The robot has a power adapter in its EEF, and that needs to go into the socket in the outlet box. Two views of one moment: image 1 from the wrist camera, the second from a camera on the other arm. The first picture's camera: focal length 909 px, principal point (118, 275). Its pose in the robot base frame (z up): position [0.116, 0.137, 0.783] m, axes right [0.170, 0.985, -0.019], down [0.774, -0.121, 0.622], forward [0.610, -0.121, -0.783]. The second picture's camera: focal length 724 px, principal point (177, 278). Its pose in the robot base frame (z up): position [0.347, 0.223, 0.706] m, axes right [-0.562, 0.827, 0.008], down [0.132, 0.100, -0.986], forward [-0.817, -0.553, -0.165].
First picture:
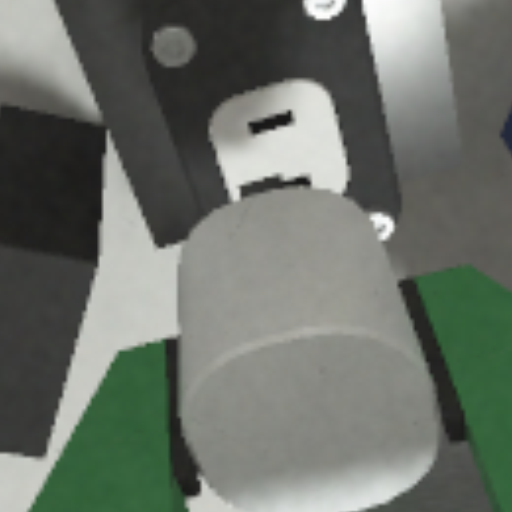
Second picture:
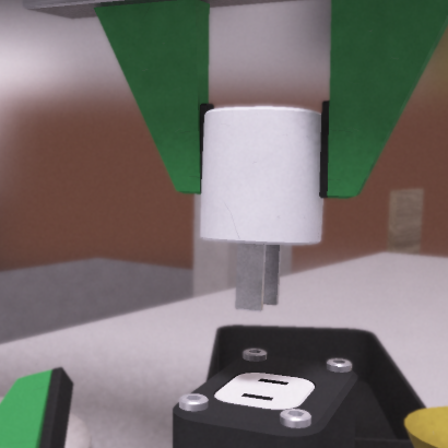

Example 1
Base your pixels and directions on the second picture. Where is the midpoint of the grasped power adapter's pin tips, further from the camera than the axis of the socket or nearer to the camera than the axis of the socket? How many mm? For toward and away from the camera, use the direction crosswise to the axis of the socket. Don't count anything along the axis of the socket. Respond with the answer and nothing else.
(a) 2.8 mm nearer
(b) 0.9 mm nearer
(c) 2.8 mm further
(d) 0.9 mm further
c
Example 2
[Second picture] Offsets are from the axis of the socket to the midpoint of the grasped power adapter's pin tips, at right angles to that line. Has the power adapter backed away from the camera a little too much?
Yes
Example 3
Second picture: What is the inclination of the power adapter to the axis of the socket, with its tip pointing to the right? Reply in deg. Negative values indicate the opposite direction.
-1.1
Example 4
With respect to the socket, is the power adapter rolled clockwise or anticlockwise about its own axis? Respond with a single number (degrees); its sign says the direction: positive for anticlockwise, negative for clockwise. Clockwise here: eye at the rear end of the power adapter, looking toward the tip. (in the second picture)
0.0
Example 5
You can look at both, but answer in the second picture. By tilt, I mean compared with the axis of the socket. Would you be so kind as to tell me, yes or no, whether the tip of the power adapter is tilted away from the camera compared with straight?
No
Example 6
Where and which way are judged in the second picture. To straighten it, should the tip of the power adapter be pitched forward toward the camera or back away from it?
The tip should be pitched back away from the camera.
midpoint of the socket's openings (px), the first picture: (280, 155)
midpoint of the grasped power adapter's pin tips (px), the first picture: (271, 218)
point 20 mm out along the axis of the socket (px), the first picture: (296, 224)
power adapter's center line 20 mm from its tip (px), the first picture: (286, 297)
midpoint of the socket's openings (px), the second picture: (265, 389)
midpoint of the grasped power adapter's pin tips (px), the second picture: (257, 307)
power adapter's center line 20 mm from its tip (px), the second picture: (261, 223)
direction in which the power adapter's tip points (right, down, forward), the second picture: [-0.04, 0.99, 0.11]
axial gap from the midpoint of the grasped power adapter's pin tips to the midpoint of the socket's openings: 19.3 mm
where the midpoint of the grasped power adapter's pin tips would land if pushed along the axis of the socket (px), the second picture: (255, 385)
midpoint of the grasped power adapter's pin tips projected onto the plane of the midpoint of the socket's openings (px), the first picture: (258, 151)
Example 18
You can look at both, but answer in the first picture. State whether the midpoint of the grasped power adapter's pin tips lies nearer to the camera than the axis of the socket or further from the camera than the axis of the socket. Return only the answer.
nearer
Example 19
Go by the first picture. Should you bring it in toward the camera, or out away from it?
Out away from it
